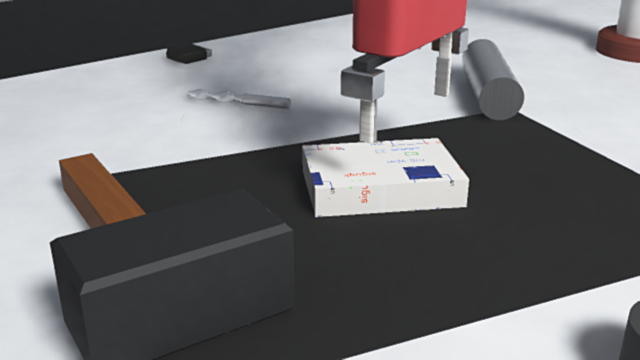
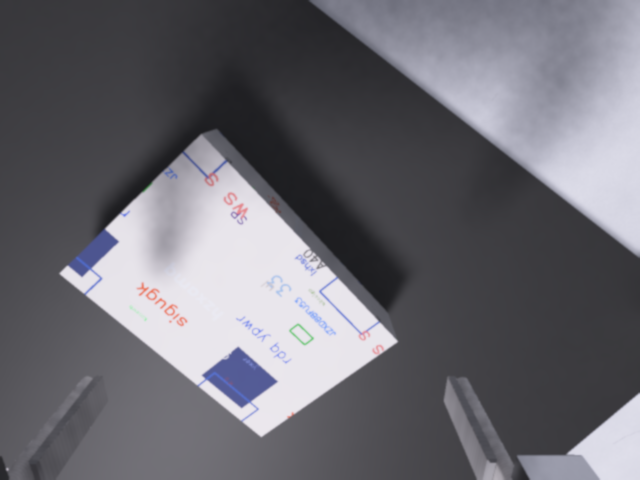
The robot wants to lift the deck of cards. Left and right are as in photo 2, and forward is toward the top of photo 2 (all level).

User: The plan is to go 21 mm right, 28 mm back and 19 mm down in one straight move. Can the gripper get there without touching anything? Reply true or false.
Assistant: true
